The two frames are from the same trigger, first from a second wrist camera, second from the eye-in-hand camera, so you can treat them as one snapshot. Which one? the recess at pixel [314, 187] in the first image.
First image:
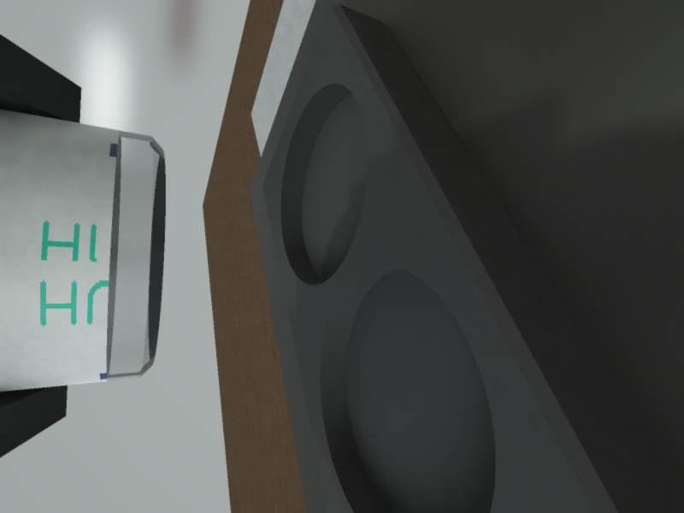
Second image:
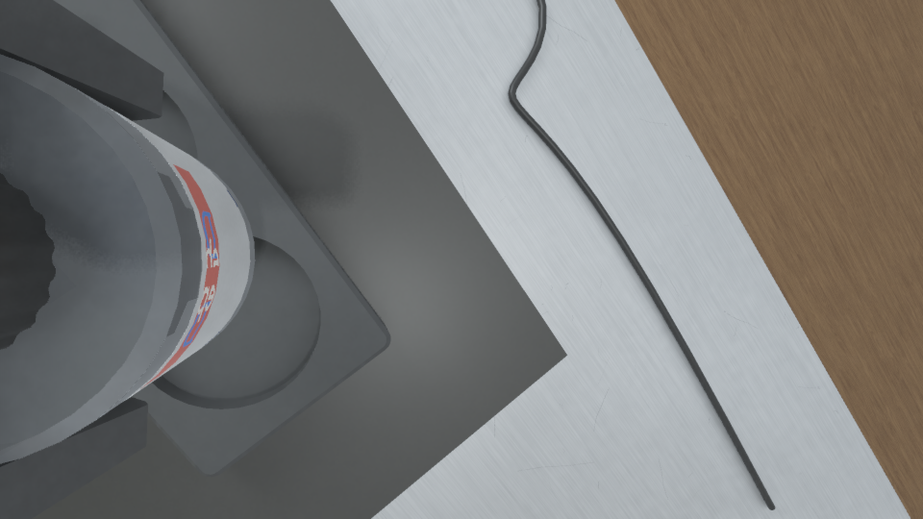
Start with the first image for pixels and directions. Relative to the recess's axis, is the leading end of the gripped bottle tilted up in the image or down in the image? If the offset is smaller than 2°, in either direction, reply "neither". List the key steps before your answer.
Leading end at (155, 256)
20 mm back along its center line: (31, 251)
If it were straight, that would be at (31, 251)
The difference has a component of 0.0 px up in the image
At about 5.59 px/mm, that's 0.0 / 5.59 = 0.0 mm
Its rear end leans asin(0.0 / 20) = 0° that way
Answer: neither
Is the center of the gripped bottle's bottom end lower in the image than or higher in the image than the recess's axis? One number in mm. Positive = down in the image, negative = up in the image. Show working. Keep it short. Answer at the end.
Leading end at (155, 256), recess at (314, 187)
Gap along the axis ≈ 38.5 mm
Pushed straight in, it lands at (325, 263)
Its miss has a component of 74.5 px down in the image
Scale that way ≈ 3.85 px/mm
Offset = 74.5 / 3.85 = 19.4 mm
Answer: 19.4
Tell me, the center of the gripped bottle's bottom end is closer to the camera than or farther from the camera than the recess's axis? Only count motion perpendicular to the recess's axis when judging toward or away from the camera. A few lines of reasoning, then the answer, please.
The first image: leading end at (155, 256), recess at (314, 187)
The second image: leading end at (134, 254), recess at (227, 321)
Let g be the gap along the axis, d the offset away from the first image's camera, and s the offset downward in the first image
s ≈ 19.4 mm
In the first image it looks 30.1 mm out along the axis: 0.91 g + 0.4 d - 0.04 s = 30.1
In the second image it looks 6.5 mm out along the axis: 0.27 g - 0.74 d - 0.61 s = 6.5
Solving: g = 38.6 mm, d = -10.7 mm
Answer: closer
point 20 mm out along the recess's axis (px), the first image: (240, 176)
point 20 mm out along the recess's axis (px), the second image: (207, 334)
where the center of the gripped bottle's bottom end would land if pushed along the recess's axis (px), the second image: (196, 252)
